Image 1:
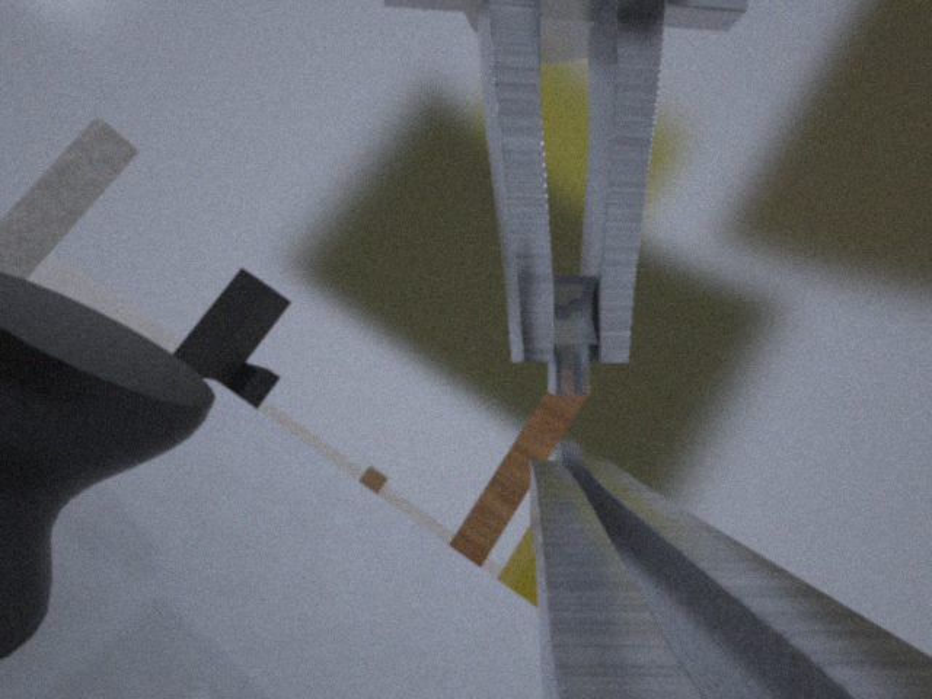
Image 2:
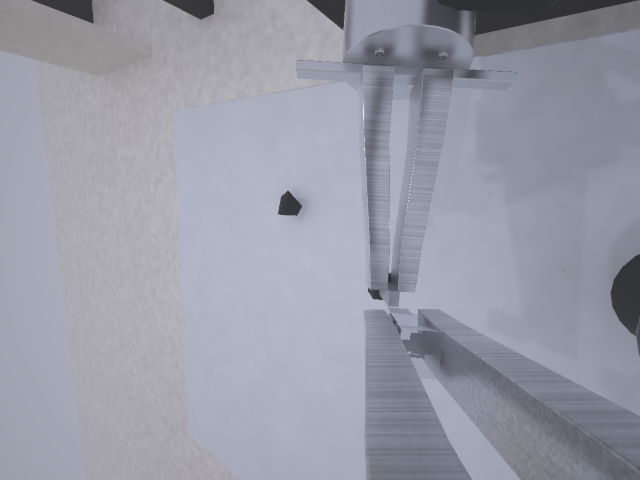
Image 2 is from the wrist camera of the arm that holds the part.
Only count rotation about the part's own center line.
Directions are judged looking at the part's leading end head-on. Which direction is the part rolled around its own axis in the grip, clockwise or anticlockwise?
Anticlockwise
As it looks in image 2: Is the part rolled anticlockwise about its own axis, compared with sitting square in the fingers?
No
